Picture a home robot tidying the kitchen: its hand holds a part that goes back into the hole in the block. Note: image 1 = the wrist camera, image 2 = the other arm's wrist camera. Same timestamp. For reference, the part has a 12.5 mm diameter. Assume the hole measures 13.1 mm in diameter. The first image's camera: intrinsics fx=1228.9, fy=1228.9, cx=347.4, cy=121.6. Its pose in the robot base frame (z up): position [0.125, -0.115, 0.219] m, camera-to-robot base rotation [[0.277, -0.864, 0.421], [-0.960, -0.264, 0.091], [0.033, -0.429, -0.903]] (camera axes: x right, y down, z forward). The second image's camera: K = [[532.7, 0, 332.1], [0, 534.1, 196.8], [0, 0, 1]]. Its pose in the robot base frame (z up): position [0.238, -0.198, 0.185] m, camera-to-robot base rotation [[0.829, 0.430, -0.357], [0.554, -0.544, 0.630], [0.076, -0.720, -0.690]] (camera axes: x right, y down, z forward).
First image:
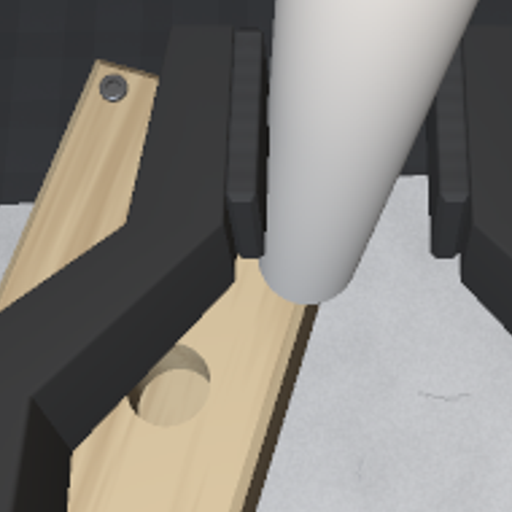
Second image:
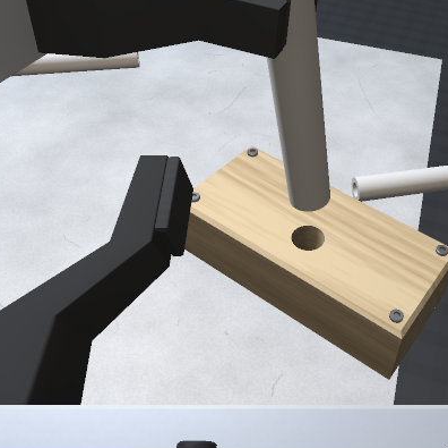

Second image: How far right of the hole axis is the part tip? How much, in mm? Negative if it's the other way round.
-0.3
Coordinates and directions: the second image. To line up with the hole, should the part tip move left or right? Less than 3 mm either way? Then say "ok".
ok
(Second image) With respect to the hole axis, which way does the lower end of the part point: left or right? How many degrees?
8 deg right
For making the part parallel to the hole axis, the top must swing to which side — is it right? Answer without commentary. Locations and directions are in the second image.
yes
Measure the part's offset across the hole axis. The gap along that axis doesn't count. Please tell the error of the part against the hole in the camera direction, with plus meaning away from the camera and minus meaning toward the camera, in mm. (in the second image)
-22.1 mm
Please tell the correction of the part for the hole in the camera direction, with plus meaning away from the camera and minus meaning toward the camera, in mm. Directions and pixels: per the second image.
+22.1 mm
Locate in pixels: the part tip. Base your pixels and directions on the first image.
(307,254)
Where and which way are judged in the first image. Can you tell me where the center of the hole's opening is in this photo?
(168,384)
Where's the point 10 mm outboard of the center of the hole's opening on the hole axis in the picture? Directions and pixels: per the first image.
(161,367)
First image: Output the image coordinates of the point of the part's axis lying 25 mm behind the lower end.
(320,205)
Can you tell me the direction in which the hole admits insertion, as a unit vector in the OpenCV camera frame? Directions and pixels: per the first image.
[-0.03, 0.43, 0.90]
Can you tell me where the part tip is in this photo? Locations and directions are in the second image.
(309,196)
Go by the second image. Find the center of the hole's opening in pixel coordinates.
(308,237)
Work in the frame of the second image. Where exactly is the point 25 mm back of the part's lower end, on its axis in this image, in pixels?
(301,130)
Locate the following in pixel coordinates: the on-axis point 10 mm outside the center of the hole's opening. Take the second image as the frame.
(309,219)
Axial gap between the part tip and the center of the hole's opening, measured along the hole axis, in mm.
43.2 mm
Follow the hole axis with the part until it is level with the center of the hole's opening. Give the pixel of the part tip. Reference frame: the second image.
(304,283)
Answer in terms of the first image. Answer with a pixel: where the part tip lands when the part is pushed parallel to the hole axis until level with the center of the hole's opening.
(307,346)
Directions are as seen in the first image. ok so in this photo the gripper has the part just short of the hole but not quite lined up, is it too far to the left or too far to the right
too far to the right
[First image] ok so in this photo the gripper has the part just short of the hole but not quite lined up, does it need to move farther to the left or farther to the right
farther to the left
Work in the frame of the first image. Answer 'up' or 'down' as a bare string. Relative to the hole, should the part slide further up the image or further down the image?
down
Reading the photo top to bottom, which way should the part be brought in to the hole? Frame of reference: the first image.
Toward the bottom
